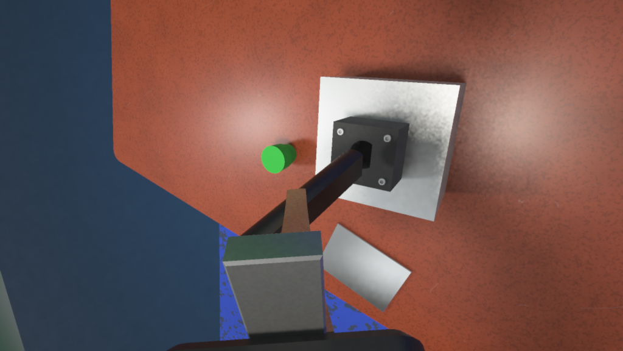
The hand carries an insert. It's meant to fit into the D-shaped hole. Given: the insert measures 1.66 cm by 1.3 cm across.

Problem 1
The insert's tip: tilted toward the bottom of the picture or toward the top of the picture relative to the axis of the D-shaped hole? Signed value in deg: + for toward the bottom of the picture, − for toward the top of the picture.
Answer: -16
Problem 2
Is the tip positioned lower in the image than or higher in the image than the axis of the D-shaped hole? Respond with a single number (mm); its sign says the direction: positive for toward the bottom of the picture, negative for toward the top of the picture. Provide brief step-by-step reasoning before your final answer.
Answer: Tip at (354,162), D-shaped hole at (362,154)
Gap along the axis ≈ 18.7 mm
Pushed straight in, it lands at (366,155)
Its miss has a component of 0.2 px toward the bottom of the picture
Scale that way ≈ 1.63 px/mm
Offset = 0.2 / 1.63 = 0.1 mm
Answer: 0.1
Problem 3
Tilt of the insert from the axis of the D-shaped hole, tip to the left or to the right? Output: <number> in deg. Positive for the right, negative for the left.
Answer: 11
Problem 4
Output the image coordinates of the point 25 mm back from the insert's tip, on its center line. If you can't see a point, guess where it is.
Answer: (327,186)
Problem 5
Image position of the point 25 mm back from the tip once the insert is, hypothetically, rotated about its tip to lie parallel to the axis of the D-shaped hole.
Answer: (336,175)
